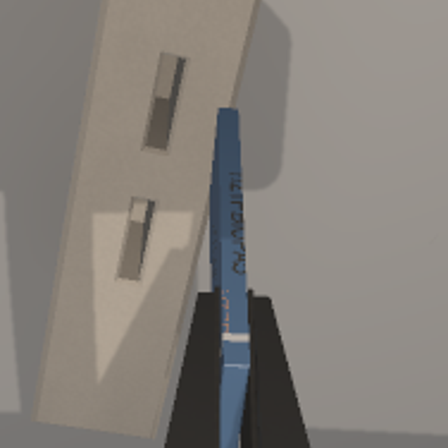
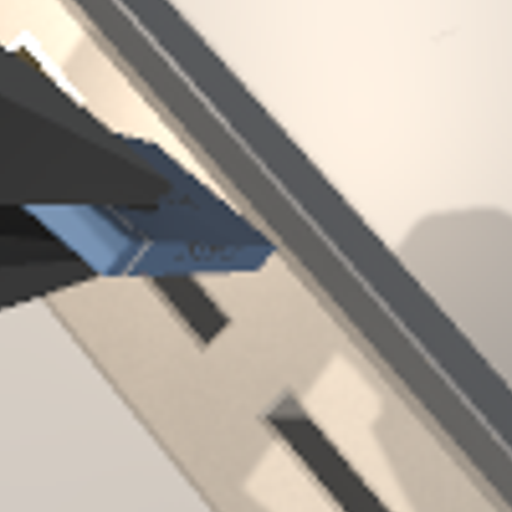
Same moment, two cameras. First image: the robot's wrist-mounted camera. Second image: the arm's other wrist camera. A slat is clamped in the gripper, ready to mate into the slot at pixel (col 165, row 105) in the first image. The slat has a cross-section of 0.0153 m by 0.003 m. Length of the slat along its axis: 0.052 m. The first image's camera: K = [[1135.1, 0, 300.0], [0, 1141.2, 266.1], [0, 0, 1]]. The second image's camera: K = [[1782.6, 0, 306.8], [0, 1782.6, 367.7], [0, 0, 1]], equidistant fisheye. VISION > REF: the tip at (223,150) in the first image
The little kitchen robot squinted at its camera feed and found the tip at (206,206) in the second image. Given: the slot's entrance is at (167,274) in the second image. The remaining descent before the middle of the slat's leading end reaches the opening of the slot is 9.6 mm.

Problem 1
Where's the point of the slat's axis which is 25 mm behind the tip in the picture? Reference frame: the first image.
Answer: (226,260)
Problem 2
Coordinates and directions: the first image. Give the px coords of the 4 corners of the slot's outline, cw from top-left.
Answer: (163,55), (185,60), (166,152), (145,148)
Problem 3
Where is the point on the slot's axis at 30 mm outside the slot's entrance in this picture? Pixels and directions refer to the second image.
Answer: (36,244)
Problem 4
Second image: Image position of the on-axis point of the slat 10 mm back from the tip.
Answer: (181,203)
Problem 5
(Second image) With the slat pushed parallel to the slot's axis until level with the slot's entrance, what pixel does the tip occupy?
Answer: (240,218)
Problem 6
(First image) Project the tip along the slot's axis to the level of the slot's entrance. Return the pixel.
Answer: (222,123)
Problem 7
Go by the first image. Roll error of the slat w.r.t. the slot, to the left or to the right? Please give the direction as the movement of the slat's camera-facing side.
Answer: Left
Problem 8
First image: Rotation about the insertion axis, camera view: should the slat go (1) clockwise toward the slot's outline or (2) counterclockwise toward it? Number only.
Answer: 1
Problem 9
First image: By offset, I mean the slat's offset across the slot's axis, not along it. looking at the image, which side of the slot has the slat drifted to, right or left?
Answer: right
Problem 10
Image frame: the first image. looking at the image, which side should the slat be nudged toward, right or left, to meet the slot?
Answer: left
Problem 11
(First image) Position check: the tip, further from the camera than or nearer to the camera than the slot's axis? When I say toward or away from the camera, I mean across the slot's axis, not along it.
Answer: Further
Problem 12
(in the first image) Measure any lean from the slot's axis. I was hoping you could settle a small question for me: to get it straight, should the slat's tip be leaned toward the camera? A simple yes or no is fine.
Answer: No
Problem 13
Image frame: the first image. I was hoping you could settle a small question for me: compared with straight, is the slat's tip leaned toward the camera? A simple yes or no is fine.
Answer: Yes
